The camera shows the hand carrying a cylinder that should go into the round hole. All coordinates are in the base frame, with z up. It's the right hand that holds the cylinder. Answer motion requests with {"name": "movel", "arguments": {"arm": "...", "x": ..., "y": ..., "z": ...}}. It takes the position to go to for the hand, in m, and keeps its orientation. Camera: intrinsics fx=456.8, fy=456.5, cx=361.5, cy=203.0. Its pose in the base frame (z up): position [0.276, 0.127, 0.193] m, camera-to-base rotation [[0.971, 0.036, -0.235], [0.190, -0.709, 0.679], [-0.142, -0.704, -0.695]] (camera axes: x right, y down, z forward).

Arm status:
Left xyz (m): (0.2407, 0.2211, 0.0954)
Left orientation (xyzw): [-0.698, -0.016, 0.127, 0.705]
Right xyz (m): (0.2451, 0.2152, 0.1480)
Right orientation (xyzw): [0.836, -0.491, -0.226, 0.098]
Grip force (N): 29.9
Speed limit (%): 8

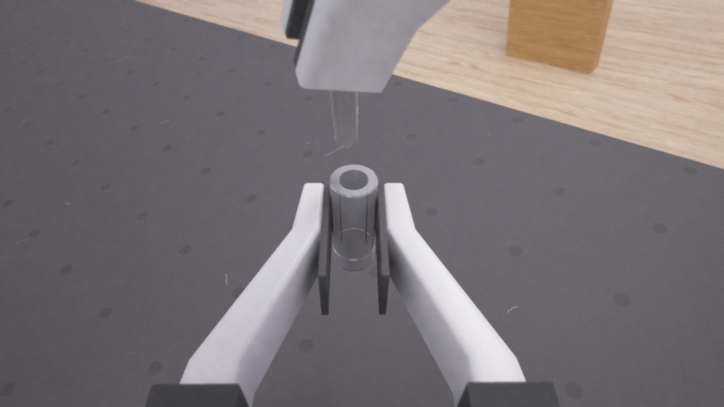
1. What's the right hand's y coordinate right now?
0.2152 m
